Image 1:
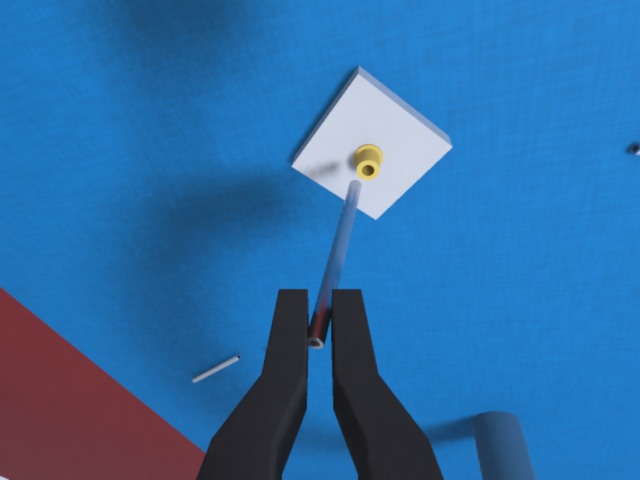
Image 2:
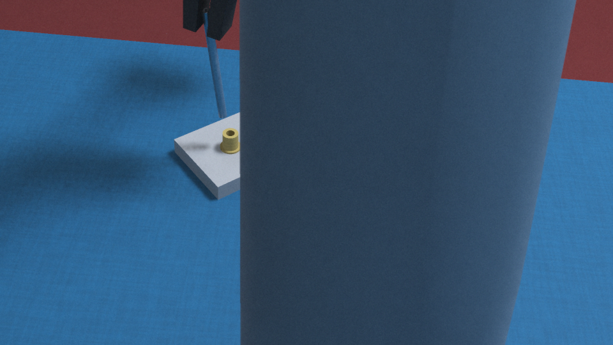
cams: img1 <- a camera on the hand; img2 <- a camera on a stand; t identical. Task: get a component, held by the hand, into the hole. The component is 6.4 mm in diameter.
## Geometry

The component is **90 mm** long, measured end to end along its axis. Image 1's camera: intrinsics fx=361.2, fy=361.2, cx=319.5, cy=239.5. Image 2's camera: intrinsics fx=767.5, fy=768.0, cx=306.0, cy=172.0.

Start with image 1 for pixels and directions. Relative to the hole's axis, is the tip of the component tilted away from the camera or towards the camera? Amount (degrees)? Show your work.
If it were straight, the component would be seen about 33° from end-on
It's seen about 35° from end-on
Its back end leans 35 - 33 = 2° away from the camera, so its tip points towards the camera
Final answer: Towards, 2°

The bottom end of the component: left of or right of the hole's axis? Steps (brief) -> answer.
Tip at (355, 185), hole at (368, 170)
Gap along the axis ≈ 15.1 mm
Pushed straight in, it lands at (356, 169)
Its miss has a component of 11.5 px left
Scale that way ≈ 1.91 px/mm
Offset = 11.5 / 1.91 = 6.0 mm
Final answer: Left

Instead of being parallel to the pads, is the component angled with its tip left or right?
Right
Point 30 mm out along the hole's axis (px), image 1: (367, 204)
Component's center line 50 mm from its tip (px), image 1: (337, 256)
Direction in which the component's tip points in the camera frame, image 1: [0.22, -0.67, 0.71]
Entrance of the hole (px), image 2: (230, 133)
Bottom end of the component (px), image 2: (222, 115)
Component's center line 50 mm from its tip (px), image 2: (214, 59)
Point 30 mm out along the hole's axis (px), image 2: (230, 102)
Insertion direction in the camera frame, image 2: [-0.06, 0.72, 0.69]
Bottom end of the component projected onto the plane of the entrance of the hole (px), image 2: (223, 131)
